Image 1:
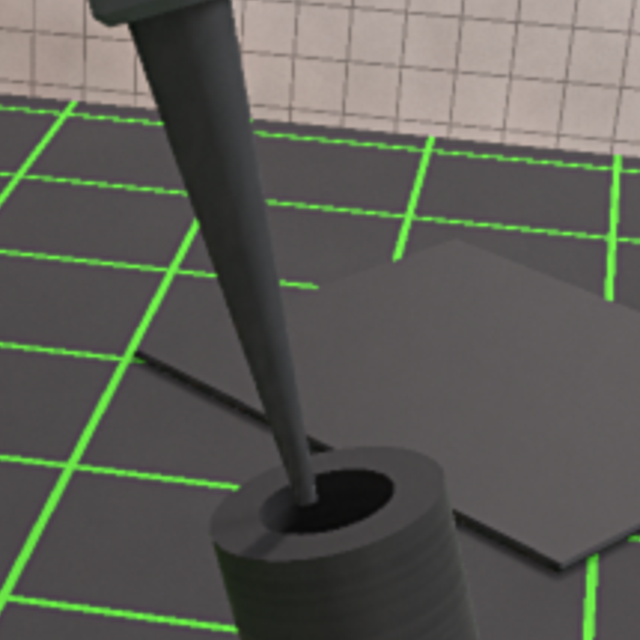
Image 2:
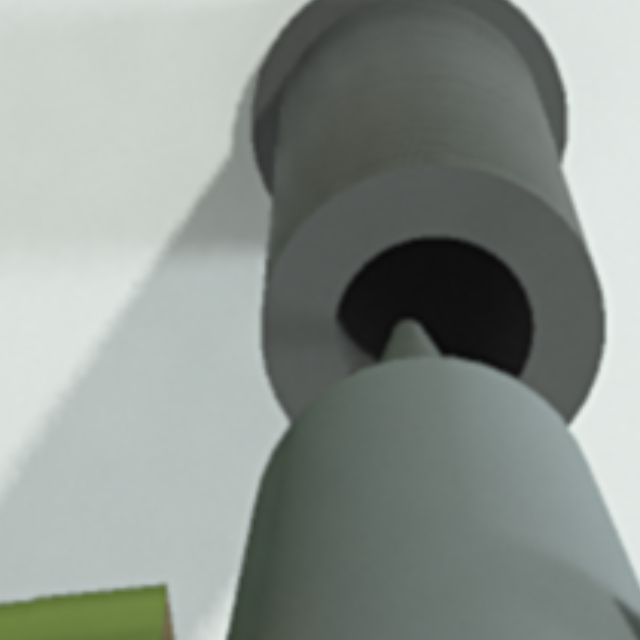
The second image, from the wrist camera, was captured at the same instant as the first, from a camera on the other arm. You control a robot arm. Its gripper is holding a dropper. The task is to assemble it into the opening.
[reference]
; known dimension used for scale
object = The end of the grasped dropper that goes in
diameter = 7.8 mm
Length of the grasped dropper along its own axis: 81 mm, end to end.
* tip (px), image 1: x=307, y=502
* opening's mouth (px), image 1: x=326, y=501
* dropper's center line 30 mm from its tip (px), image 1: x=206, y=117
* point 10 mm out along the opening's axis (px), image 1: x=297, y=383
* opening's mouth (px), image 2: x=434, y=331
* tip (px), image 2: x=407, y=335
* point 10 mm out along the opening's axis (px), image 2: x=443, y=407
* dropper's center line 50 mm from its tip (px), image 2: x=437, y=629
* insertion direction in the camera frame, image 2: [-0.07, -0.23, 0.97]
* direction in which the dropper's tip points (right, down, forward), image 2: [-0.05, -0.02, 1.00]
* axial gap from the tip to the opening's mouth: 0 mm
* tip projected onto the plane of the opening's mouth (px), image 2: x=407, y=333
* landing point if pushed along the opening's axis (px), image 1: x=308, y=506
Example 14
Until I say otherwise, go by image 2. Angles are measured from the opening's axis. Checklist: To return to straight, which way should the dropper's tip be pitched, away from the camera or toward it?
The tip should be pitched 12° toward the camera.
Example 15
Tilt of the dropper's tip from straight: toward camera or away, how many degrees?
Away, 12°
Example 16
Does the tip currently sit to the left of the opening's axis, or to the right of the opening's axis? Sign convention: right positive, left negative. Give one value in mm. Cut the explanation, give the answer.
-1
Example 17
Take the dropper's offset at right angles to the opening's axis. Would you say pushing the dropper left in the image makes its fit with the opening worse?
Yes
